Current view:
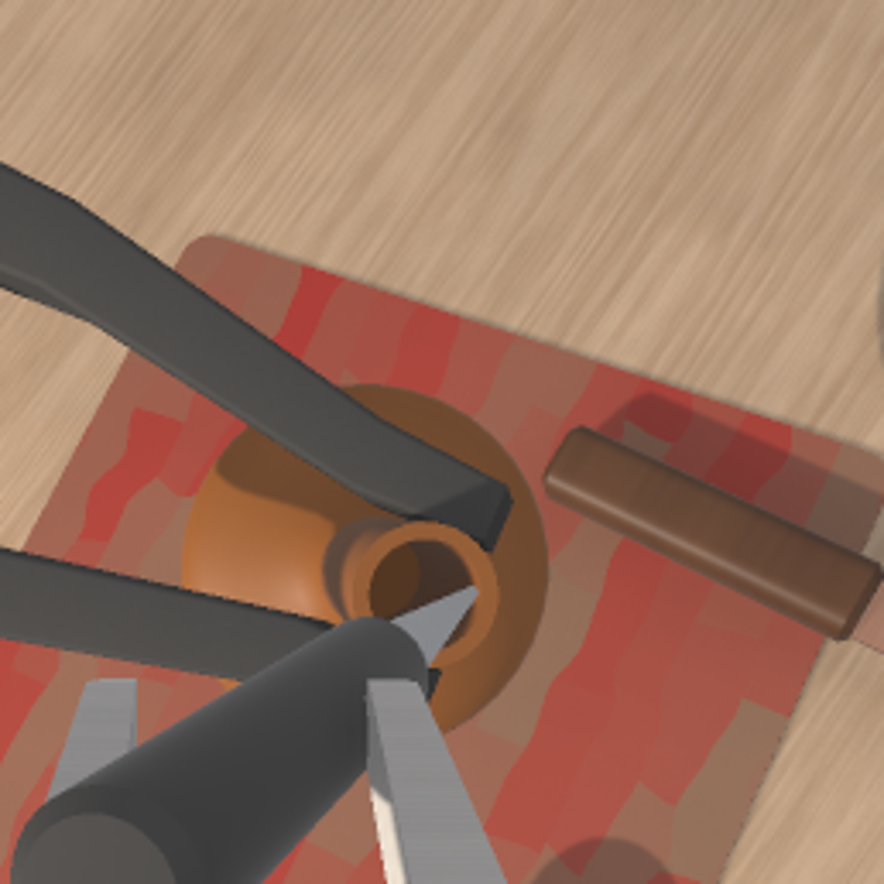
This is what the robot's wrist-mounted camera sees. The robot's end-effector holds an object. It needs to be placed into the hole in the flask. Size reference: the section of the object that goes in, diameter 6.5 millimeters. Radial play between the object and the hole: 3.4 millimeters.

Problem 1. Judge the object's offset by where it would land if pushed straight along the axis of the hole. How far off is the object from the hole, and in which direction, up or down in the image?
1 mm up
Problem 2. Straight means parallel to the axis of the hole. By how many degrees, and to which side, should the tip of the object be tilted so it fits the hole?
18° to the left
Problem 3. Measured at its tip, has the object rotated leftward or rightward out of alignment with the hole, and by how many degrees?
Rightward, 18°
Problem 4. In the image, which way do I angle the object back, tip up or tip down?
Tip down
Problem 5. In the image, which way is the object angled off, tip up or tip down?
Tip up
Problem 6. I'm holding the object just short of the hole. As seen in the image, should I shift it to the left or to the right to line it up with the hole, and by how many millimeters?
To the left, 4 mm
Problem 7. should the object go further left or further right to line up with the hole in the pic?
further left
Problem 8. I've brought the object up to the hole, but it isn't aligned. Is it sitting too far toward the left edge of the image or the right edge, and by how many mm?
The right edge, 4 mm
